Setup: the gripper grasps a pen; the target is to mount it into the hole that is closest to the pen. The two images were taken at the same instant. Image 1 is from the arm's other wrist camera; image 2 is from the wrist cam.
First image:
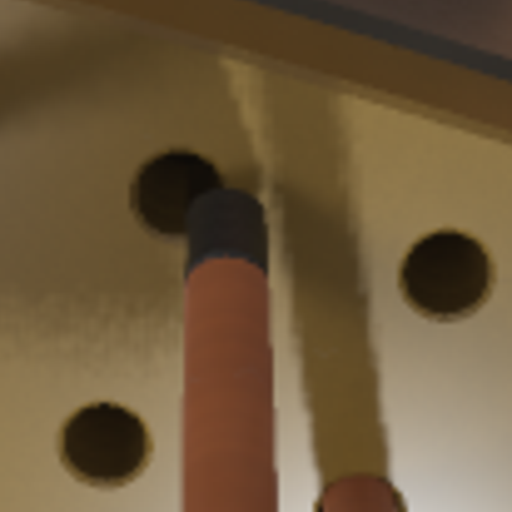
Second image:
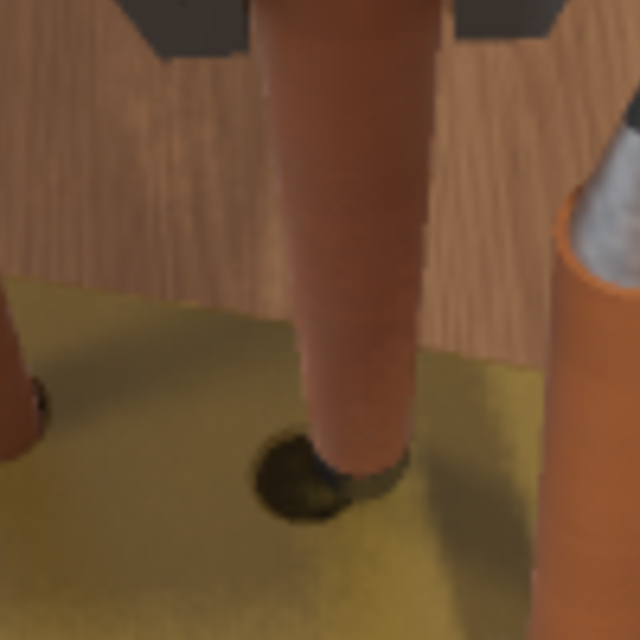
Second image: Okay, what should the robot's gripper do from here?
Swing the pen's back end 20.6° away from the camera, pivoting on its leading end. Shift the pen 4 mm left and 1 mm away from the camera. Then push it straight in.
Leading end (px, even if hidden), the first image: (226, 214)
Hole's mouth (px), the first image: (180, 196)
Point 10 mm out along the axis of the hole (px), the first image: (176, 226)
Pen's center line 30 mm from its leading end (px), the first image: (228, 438)
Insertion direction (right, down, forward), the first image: [0.00, -0.36, 0.93]
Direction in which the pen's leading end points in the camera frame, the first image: [-0.01, -0.66, 0.75]
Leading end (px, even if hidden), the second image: (361, 457)
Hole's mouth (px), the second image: (308, 474)
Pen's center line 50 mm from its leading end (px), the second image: (356, 281)
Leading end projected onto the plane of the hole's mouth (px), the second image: (363, 479)
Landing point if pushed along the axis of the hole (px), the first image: (226, 204)
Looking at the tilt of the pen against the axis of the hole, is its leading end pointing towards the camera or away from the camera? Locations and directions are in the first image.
Towards
